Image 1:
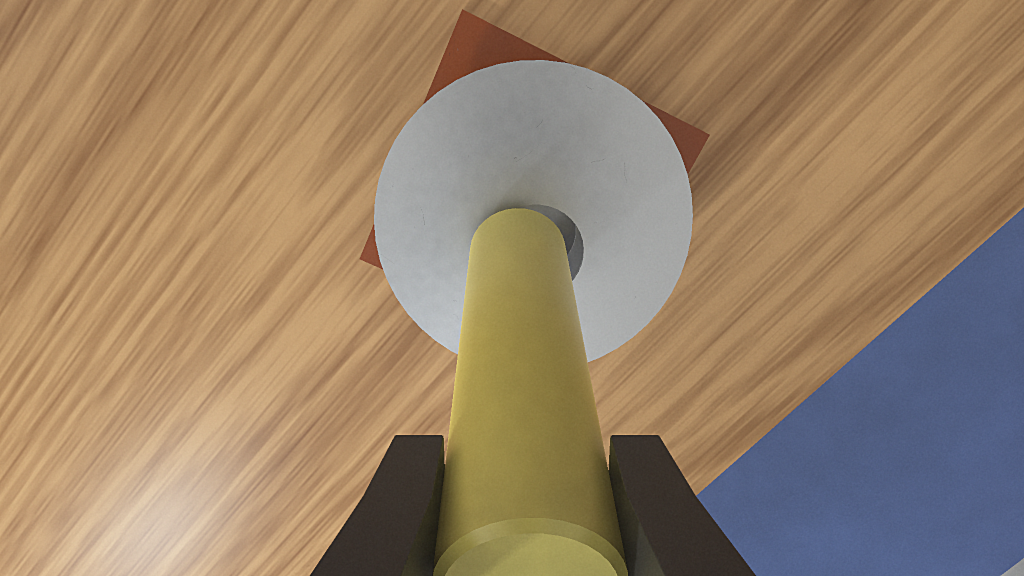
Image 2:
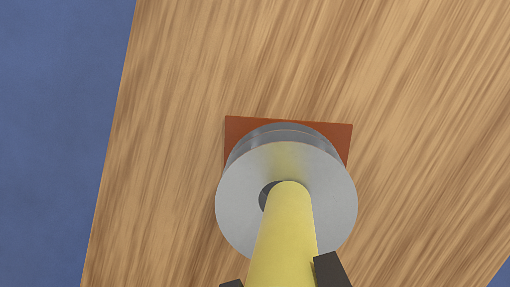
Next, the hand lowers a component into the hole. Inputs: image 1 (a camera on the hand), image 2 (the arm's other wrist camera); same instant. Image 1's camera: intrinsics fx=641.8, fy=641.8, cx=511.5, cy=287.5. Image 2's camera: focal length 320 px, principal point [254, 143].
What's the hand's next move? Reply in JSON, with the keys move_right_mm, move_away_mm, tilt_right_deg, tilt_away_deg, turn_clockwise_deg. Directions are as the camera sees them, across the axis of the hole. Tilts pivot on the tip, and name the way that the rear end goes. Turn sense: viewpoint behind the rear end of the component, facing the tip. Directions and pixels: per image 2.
{"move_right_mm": -6.2, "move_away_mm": 0.6, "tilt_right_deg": 3, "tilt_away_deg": 10, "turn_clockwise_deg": 0}
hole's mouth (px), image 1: [535, 252]
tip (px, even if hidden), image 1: [517, 250]
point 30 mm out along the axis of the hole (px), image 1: [539, 279]
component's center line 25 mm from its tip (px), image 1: [519, 286]
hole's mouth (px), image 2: [280, 200]
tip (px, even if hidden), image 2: [288, 201]
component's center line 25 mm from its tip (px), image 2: [288, 214]
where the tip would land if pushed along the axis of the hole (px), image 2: [288, 199]
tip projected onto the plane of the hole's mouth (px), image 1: [517, 248]
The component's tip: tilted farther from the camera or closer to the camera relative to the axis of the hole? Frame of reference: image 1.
closer
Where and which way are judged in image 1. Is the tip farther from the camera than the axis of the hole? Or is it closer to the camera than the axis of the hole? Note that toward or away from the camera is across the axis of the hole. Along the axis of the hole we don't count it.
closer
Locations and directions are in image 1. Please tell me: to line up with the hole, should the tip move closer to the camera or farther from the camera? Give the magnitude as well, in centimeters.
0.17 cm farther
